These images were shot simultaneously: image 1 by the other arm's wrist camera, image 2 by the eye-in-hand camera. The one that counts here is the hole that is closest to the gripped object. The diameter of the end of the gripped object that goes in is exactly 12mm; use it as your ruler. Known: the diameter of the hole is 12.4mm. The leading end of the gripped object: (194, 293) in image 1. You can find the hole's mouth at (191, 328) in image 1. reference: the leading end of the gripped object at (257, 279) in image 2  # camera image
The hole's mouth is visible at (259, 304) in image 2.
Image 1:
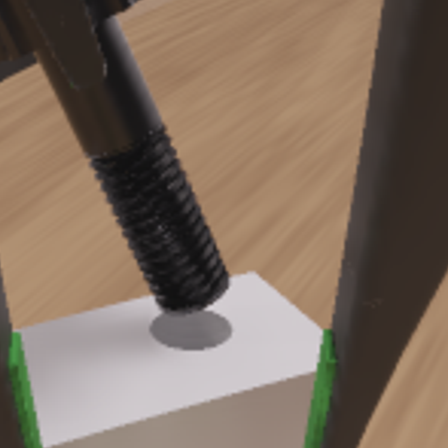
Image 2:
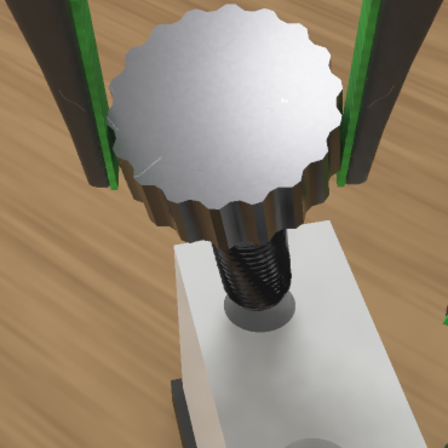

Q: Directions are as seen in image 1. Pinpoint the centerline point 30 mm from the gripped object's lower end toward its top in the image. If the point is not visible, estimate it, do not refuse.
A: (113, 116)

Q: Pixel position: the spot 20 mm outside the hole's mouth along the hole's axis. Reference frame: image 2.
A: (260, 220)

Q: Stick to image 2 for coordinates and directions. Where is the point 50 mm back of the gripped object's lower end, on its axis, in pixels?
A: (228, 130)

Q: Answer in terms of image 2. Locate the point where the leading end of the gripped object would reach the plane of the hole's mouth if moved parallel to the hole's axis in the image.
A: (257, 302)

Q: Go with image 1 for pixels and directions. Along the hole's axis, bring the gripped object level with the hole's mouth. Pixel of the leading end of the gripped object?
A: (194, 326)

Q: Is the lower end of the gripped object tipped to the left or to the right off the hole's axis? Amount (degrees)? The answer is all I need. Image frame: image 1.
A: Right, 22°

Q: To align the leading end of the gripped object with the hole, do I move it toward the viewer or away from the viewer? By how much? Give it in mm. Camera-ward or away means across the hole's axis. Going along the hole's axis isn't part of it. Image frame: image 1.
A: Toward, 0.5 mm

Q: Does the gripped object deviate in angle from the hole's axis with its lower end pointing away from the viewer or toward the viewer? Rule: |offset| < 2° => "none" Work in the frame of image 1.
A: none

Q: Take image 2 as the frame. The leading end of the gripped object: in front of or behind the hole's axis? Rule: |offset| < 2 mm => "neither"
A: neither
